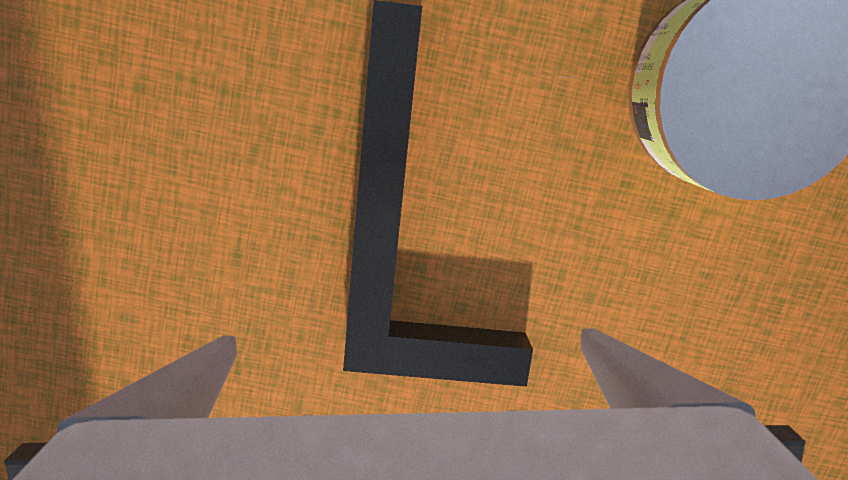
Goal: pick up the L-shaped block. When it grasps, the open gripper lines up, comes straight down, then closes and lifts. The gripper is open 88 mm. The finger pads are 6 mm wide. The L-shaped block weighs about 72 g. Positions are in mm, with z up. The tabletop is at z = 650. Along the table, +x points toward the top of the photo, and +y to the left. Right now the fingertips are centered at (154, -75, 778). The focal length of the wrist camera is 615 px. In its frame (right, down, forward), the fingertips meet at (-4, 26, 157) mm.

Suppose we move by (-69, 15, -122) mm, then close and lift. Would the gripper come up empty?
Yes

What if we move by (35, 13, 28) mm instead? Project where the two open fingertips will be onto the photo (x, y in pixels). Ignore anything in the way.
(115, 245) and (567, 238)

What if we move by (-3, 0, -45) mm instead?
(273, 294) and (543, 289)

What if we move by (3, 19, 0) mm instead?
(160, 335) and (509, 328)
